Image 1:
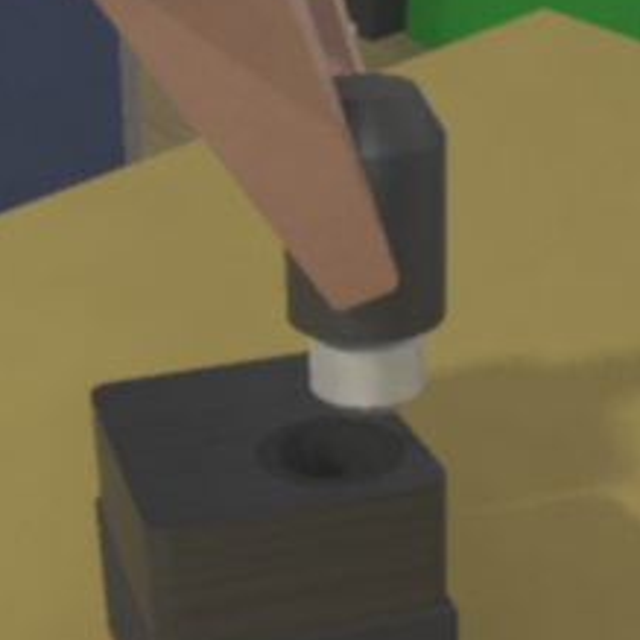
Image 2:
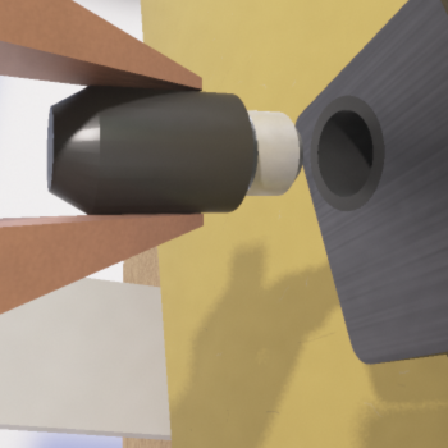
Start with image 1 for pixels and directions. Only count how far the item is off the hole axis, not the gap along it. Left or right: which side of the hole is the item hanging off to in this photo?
right

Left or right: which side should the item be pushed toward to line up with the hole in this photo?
left

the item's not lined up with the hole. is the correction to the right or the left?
to the left

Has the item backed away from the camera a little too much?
No
